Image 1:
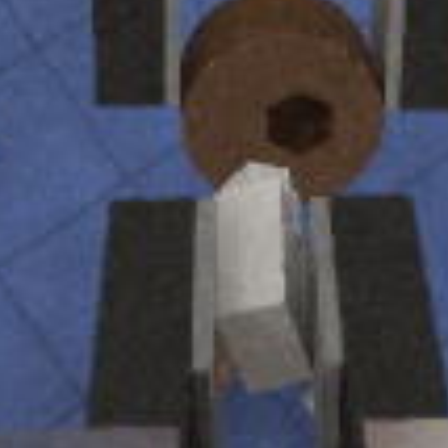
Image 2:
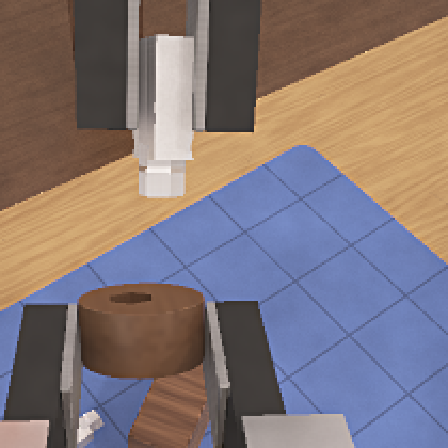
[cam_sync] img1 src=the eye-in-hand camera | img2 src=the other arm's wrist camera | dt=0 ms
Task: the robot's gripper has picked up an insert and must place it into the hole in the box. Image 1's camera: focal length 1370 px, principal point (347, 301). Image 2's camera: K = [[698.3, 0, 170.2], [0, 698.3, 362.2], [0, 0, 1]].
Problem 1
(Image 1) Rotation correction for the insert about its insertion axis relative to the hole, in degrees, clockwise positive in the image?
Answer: +16.8

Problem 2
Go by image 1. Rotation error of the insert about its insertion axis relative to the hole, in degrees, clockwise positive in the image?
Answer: -16.8

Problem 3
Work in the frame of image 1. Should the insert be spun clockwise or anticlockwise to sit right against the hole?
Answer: clockwise

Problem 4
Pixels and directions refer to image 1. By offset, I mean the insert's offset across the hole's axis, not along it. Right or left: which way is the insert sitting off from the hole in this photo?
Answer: left

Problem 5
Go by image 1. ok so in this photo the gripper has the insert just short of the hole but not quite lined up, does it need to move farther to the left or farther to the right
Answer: farther to the right

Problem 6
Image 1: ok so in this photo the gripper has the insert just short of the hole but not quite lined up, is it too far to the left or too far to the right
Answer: too far to the left

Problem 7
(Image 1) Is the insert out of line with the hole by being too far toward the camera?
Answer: Yes

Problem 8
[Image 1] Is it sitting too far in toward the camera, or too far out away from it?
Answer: Too far in toward the camera

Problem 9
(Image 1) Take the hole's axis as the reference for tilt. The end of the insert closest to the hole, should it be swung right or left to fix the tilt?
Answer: It should be swung left.

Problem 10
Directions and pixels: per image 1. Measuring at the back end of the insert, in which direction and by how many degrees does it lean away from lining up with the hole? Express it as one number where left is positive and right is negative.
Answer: +2.4°
